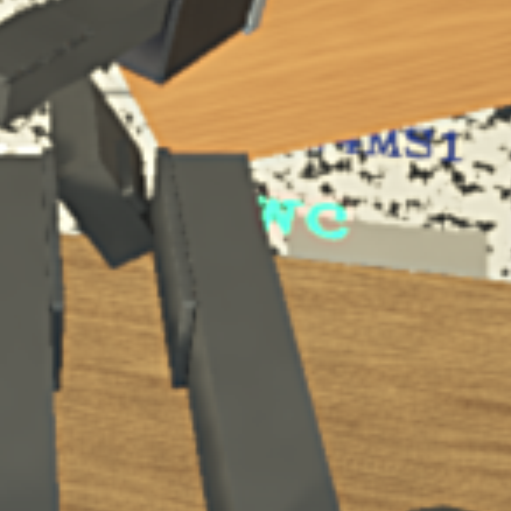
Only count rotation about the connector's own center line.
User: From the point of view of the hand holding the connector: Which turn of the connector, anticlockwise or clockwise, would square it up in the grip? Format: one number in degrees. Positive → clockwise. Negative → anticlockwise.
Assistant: 32
